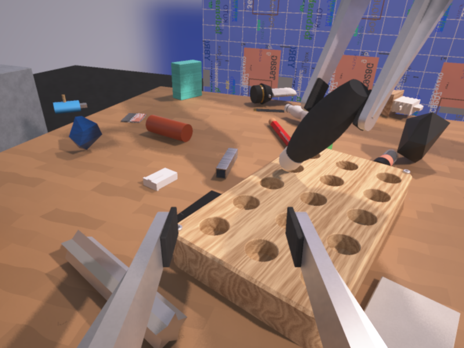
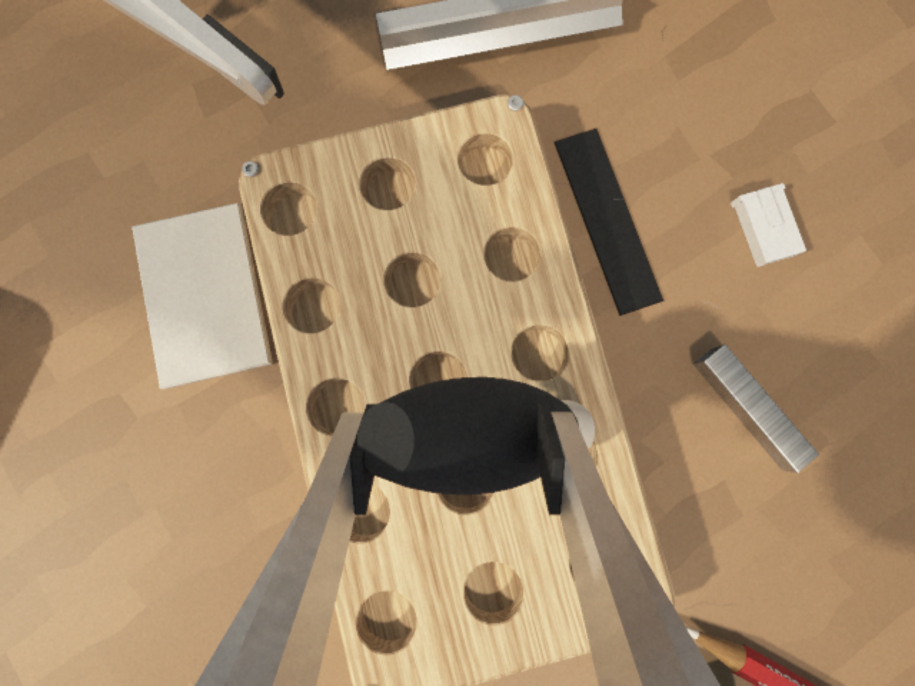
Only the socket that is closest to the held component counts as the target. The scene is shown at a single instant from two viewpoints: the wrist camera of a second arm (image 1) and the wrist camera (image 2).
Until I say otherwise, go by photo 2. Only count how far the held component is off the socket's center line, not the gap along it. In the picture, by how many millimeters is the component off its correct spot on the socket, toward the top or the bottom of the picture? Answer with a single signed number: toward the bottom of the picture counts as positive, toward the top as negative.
-8.4 mm
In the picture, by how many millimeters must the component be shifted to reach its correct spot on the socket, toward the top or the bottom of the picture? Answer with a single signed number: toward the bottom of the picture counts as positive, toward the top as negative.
+8.4 mm
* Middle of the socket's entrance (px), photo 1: [292, 167]
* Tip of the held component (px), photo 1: [286, 163]
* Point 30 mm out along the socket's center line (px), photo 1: [297, 132]
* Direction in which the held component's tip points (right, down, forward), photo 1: [-0.38, 0.50, 0.78]
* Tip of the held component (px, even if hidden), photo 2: [572, 429]
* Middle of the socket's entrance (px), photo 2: [569, 456]
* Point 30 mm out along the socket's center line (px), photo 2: [591, 464]
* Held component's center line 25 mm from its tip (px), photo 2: [533, 431]
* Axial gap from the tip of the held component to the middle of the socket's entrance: 6.1 mm
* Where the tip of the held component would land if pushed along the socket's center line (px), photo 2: [568, 428]
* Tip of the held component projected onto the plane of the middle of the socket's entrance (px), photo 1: [285, 170]
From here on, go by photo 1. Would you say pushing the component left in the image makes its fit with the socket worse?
Yes
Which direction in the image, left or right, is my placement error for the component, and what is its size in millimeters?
Left, 5.3 mm
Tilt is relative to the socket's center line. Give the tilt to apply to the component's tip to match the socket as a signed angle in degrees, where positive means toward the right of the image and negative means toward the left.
+26°
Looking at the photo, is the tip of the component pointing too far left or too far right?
It's pointing too far left.
